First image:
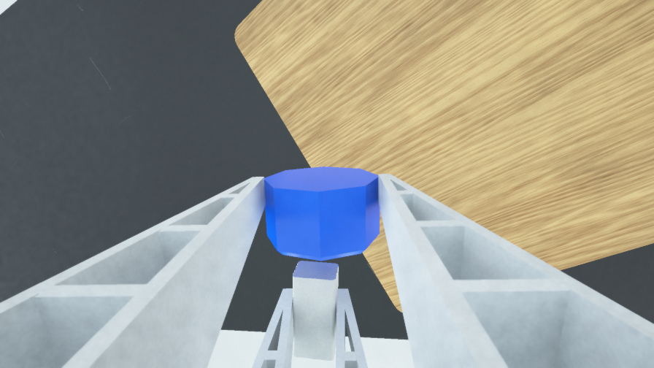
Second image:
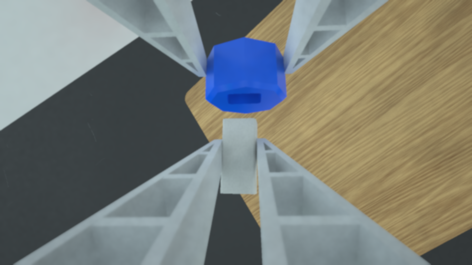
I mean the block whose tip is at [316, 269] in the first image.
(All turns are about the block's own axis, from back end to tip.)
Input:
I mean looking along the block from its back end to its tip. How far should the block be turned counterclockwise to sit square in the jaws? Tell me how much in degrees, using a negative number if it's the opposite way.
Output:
-5.0
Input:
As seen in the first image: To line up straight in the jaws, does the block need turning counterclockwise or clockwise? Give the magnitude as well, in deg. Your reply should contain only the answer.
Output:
Counterclockwise, 5.0 degrees
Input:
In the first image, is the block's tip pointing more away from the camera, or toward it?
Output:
Toward
